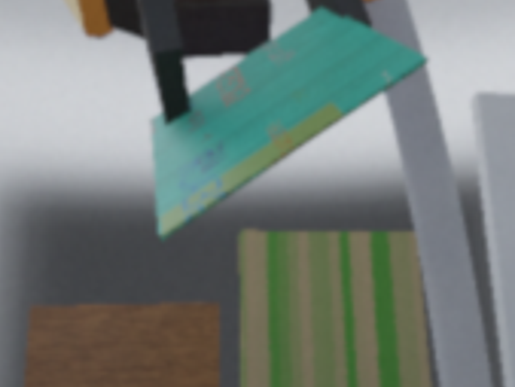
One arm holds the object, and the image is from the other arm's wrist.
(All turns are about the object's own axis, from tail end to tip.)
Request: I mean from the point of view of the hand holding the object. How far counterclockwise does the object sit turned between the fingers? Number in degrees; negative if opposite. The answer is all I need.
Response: -25
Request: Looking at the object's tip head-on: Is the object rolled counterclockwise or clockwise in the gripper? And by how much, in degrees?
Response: Counterclockwise, 25°
